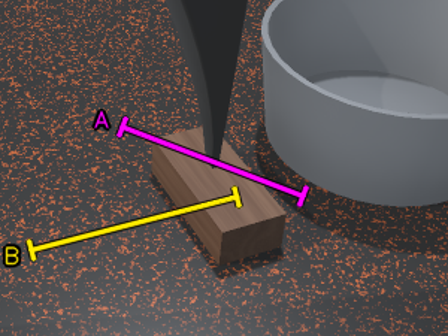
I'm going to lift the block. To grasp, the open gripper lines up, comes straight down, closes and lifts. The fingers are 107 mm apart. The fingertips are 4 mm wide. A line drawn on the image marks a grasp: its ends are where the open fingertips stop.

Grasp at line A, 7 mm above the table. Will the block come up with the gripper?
No.
